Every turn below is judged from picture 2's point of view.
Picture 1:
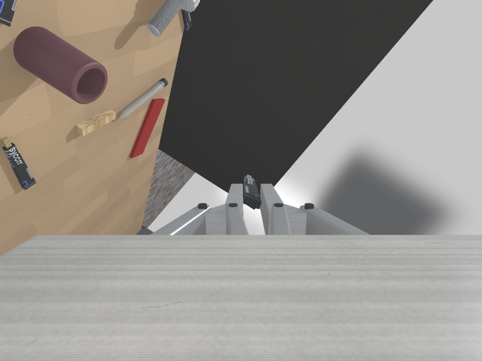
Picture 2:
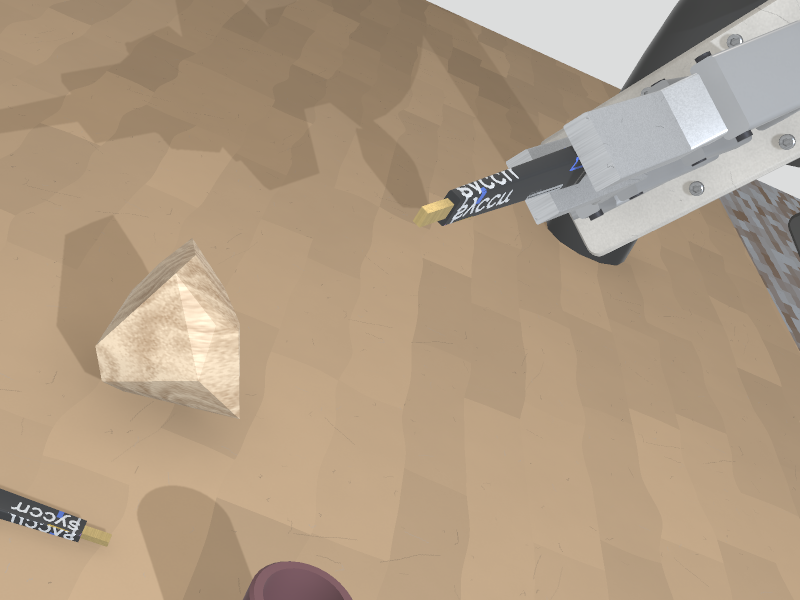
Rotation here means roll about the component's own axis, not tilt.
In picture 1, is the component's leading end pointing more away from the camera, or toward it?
away
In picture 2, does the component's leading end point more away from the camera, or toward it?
toward
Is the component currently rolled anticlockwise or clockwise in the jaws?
anticlockwise
